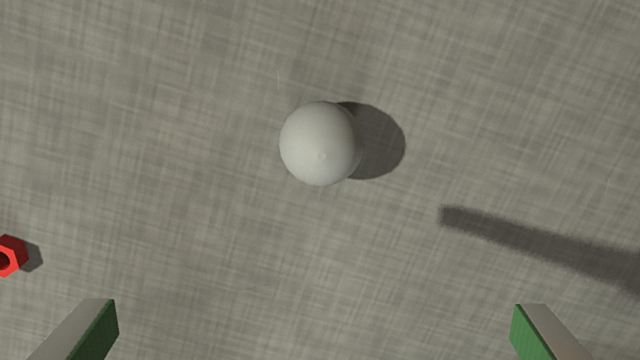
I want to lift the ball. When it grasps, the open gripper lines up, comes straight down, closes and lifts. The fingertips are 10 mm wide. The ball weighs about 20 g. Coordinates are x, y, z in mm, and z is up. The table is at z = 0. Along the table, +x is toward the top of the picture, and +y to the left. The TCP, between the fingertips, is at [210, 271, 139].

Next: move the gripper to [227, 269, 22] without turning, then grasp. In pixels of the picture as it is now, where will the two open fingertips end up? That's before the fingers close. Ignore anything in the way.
[216, 132] and [424, 135]

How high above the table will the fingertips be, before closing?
22 mm

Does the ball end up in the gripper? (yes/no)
yes
